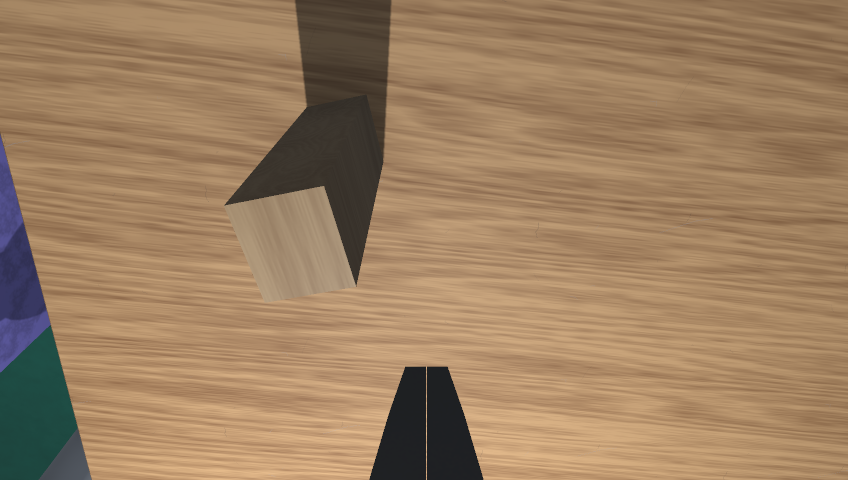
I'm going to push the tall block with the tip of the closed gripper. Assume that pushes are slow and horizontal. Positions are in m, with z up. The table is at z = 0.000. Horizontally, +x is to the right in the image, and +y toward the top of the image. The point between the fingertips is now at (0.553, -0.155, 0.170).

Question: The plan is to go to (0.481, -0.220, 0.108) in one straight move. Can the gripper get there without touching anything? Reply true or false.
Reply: true
